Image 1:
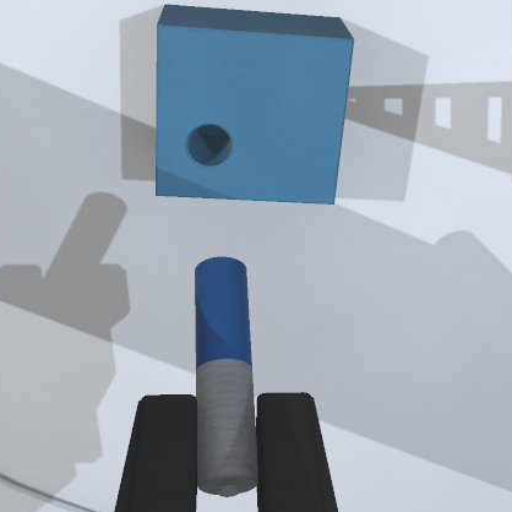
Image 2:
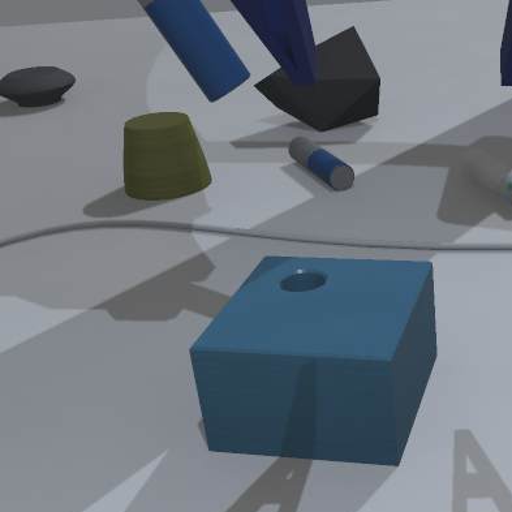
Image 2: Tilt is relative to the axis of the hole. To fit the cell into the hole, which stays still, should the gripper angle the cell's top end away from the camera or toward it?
Angle the top end 8.2 degrees toward the camera.

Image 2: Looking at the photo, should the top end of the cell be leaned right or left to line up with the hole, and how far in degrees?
Right, 27.6°

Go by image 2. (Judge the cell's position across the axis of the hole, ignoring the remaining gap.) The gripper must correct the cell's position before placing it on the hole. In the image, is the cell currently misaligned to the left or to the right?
To the left
